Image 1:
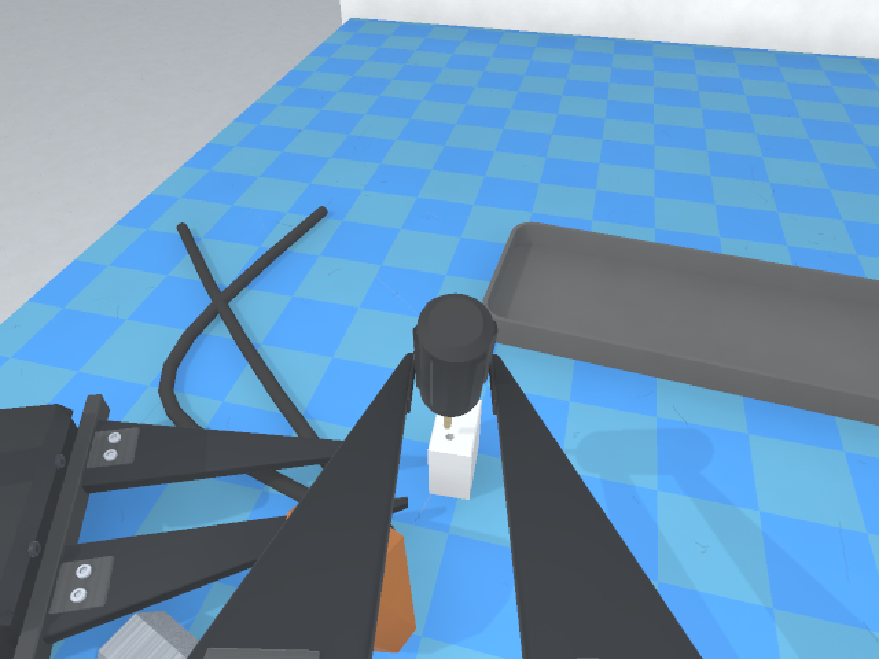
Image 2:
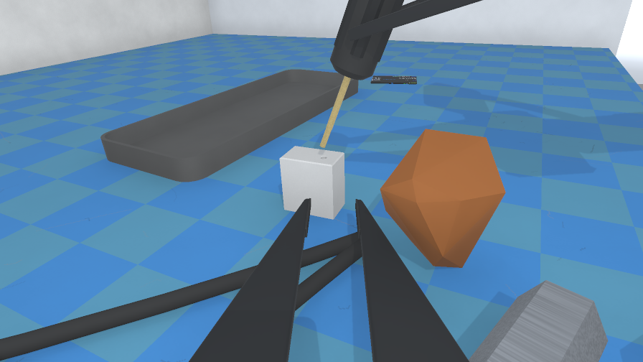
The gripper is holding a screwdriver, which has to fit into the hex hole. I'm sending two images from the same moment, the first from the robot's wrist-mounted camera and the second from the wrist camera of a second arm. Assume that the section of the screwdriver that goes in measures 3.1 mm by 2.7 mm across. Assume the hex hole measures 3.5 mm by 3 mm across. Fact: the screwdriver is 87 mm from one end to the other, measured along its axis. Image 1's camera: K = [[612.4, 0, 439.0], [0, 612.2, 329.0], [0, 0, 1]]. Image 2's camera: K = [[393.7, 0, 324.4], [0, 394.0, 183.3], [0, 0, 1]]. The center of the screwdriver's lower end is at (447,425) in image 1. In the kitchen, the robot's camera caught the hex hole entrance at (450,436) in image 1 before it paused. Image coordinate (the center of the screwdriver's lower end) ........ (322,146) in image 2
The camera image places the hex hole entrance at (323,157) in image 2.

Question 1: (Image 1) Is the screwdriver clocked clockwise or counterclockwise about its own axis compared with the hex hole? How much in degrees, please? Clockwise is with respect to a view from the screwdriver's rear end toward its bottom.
Hard to tell from this view: probably between 1 degree counterclockwise and 41 degrees counterclockwise. I'd look again from closer, or from another side.
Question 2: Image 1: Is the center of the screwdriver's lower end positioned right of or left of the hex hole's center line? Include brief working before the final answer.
Bottom at (447,425), hex hole at (450,436)
Gap along the axis ≈ 6.4 mm
Pushed straight in, it lands at (447,436)
Its miss has a component of 2.9 px left
Scale that way ≈ 2.57 px/mm
Offset = 2.9 / 2.57 = 1.1 mm
Final answer: Left
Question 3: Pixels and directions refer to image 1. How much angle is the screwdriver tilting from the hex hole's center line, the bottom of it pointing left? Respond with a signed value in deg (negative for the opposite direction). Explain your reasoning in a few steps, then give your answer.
Bottom at (447,425)
50 mm back along its center line: (451,376)
If it were straight, that would be at (448,330)
The difference has a component of 3.8 px right
At about 3.14 px/mm, that's 3.8 / 3.14 = 1.2 mm
Its rear end leans asin(1.2 / 50) = 1° that way, so its bottom points left
Final answer: 1
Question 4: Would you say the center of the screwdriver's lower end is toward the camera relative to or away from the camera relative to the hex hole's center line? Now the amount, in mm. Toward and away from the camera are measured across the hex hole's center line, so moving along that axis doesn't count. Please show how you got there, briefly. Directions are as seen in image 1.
Image 1: bottom at (447,425), hex hole at (450,436)
Image 2: bottom at (322,146), hex hole at (323,157)
Let g be the gap along the axis, d the offset away from image 1's camera, and s the offset to the right in image 1
s ≈ -1.1 mm
In image 1 it looks 4.0 mm out along the axis: 0.6 g + 0.8 d = 4.0
In image 2 it looks 5.4 mm out along the axis: 0.91 g + 0.1 d + 0.39 s = 5.4
Solving: g = 6.4 mm, d = 0.2 mm
Final answer: Away, 0.2 mm
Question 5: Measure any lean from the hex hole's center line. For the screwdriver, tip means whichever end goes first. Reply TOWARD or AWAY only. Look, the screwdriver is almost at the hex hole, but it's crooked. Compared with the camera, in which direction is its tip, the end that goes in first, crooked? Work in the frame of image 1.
AWAY
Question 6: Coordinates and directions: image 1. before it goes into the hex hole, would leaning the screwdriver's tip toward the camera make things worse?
no
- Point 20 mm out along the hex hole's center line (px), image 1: (450,403)
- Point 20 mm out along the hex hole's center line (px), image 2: (322,119)
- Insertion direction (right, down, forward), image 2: [0.03, 0.88, 0.47]
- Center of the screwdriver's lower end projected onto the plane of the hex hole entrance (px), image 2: (322,158)
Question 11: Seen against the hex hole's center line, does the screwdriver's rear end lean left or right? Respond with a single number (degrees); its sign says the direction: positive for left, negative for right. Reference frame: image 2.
-20
